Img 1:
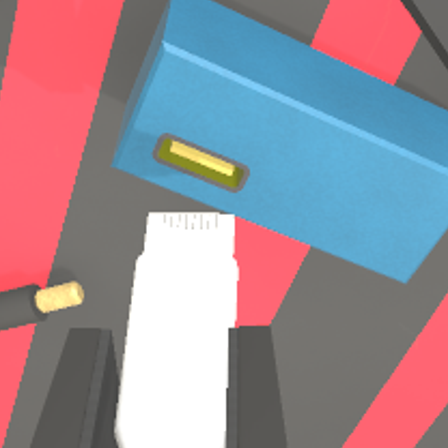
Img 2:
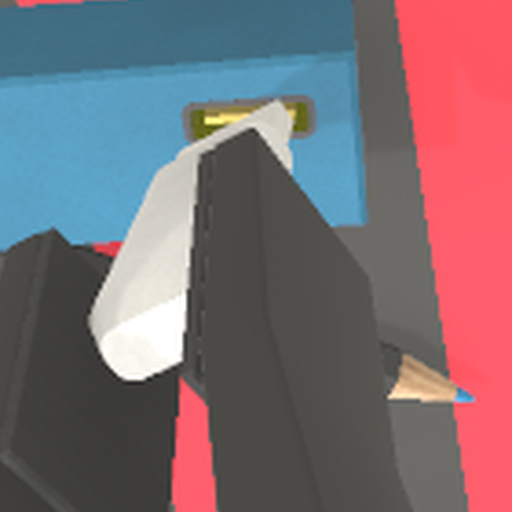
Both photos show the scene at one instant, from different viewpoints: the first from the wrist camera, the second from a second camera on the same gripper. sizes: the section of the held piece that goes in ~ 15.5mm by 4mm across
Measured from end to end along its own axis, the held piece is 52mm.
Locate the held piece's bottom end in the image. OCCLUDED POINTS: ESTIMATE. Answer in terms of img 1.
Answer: (191, 220)
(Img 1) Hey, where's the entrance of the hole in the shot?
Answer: (201, 163)
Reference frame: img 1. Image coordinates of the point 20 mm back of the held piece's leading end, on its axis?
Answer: (183, 306)
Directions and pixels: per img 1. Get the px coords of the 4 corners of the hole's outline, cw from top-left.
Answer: (165, 136), (246, 170), (236, 189), (156, 156)
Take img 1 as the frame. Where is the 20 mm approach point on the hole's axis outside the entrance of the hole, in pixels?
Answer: (193, 228)
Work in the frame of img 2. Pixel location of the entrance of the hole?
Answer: (249, 120)
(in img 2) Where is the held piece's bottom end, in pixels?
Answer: (235, 138)
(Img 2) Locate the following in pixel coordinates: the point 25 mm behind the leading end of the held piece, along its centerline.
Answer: (205, 219)
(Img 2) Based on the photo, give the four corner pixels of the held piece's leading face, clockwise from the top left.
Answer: (177, 151), (279, 97), (295, 124), (193, 176)
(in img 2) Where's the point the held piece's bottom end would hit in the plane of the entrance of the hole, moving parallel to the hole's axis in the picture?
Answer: (239, 93)
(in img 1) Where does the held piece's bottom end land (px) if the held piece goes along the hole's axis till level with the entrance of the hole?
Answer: (196, 182)
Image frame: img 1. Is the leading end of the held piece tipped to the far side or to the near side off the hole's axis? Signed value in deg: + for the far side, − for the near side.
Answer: -9.8
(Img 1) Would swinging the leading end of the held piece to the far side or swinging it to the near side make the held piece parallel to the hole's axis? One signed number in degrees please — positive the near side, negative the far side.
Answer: -9.8
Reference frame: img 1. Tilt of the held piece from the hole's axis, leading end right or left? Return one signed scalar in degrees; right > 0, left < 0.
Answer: -1.7
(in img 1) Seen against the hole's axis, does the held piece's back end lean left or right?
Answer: right
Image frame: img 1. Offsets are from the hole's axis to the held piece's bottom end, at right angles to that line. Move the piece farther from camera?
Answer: No
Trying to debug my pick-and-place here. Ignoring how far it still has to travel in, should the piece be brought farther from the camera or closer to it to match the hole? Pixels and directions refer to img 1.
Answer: Closer
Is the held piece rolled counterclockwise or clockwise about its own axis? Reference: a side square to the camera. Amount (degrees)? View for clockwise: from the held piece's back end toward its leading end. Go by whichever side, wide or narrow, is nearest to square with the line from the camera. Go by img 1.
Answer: counterclockwise, 8.2°
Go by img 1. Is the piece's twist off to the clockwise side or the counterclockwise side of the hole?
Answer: counterclockwise
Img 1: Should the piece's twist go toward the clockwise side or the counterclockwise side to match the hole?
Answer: clockwise
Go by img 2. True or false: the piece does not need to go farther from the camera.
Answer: False
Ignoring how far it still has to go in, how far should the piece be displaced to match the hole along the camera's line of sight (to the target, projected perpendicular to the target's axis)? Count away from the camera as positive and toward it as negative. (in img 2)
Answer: +4 mm
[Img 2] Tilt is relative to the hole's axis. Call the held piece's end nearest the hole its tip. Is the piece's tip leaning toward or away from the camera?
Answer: It's leaning away from the camera.
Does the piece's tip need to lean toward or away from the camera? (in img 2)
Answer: It needs to lean toward the camera.
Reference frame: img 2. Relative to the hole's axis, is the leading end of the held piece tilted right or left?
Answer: right
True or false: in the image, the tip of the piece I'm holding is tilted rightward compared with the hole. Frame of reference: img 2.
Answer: True
